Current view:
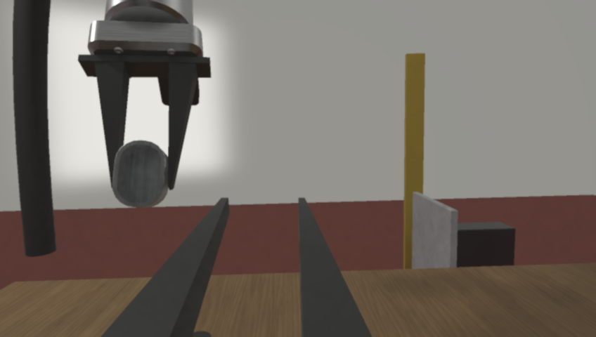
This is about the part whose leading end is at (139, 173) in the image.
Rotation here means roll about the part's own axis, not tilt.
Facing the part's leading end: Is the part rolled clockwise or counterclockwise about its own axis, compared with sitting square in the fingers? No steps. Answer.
Clockwise
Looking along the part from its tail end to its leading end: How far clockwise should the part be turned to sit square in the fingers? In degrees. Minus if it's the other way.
6
